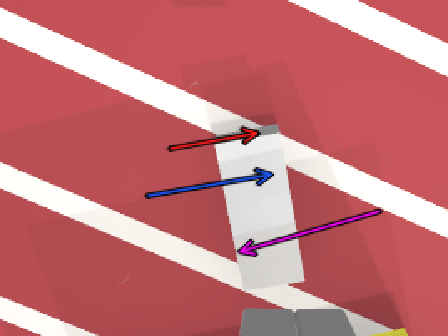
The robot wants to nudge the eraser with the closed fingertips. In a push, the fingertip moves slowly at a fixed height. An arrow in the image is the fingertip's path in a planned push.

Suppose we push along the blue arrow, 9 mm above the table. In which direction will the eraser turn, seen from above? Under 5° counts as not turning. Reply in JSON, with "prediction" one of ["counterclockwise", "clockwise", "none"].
{"prediction": "clockwise"}
